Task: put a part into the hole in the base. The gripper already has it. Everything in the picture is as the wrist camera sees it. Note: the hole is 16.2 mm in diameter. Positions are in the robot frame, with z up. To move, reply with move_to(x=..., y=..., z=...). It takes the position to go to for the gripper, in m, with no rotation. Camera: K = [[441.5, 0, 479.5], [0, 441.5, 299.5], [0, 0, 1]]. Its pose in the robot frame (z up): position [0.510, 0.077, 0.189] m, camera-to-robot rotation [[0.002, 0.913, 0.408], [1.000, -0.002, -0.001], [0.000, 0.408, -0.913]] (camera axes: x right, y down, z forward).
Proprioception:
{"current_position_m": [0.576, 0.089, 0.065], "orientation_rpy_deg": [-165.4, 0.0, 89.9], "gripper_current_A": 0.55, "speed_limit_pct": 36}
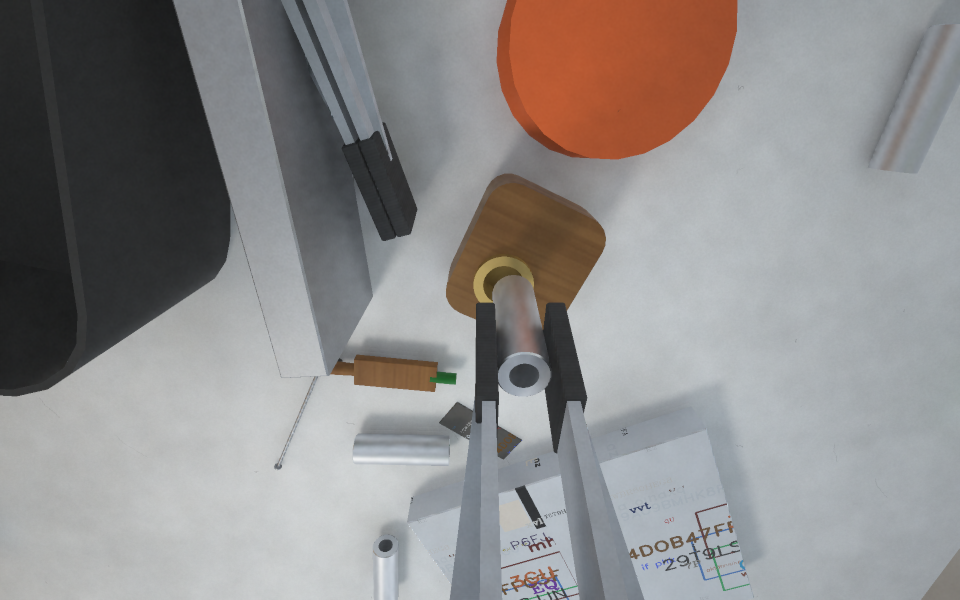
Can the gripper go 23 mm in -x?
move_to(x=0.553, y=0.089, z=0.065)

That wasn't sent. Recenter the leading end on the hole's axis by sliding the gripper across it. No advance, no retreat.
move_to(x=0.577, y=0.086, z=0.065)
